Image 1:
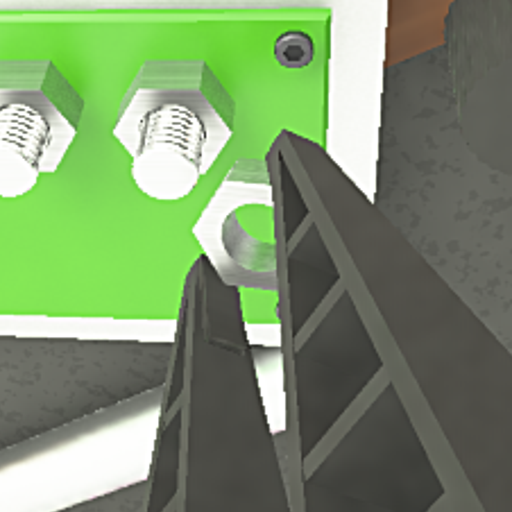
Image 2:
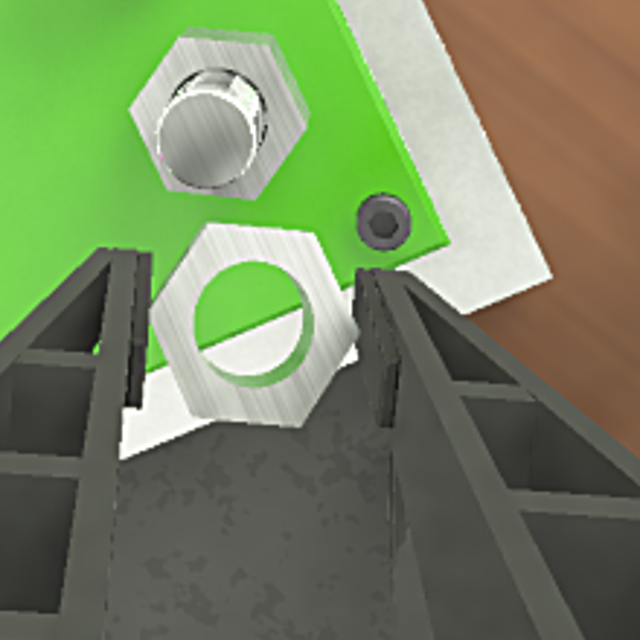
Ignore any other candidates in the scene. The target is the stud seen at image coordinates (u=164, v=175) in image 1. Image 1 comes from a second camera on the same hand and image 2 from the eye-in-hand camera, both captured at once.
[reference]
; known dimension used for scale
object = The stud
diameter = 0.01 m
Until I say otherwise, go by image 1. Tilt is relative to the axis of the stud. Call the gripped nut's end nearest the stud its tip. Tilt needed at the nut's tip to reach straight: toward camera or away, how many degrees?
Toward, 13°
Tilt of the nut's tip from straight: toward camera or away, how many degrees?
Away, 13°
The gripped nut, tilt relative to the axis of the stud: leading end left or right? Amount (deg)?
right, 11 degrees
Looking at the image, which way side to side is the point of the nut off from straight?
Right
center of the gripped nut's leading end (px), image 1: [270, 210]
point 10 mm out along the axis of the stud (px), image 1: [157, 220]
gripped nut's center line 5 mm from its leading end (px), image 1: [263, 226]
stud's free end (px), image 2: [205, 140]
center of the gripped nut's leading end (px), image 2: [246, 315]
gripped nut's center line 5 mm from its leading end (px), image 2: [250, 320]
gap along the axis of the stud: 4.5 mm
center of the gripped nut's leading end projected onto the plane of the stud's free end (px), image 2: [250, 299]
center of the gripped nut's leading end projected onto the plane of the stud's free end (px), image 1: [271, 190]
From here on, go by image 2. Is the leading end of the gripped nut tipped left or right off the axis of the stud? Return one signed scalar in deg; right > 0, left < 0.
-3
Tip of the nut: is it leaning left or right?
Left.
